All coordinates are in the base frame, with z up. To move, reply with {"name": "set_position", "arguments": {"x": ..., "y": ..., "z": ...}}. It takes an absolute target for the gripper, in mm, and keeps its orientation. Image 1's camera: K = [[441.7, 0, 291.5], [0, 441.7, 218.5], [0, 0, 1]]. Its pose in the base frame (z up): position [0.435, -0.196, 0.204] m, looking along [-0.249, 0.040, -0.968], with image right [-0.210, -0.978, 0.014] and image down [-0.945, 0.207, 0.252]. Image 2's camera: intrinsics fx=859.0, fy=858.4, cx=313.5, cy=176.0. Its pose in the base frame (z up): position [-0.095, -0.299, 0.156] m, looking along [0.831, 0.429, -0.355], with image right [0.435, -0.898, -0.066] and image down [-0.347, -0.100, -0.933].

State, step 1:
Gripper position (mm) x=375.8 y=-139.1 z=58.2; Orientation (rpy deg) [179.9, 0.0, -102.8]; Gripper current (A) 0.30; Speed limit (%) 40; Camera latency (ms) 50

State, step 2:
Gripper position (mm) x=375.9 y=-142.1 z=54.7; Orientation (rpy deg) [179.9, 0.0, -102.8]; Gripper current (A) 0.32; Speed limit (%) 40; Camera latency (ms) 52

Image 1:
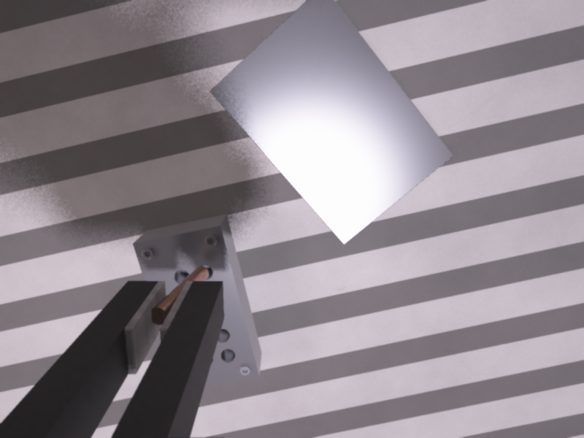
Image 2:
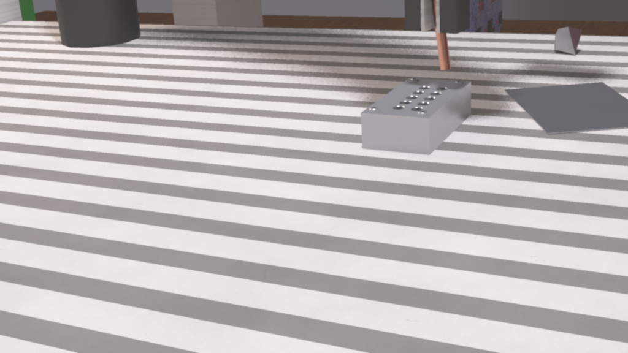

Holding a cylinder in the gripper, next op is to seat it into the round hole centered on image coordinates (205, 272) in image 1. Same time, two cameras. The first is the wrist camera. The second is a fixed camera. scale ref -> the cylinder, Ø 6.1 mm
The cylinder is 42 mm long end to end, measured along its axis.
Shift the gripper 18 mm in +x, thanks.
{"name": "set_position", "arguments": {"x": 393.9, "y": -142.1, "z": 54.7}}
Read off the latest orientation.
[179.9, 0.0, -102.8]
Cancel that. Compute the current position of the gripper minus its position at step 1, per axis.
x=0.1 y=-3.0 z=-3.5
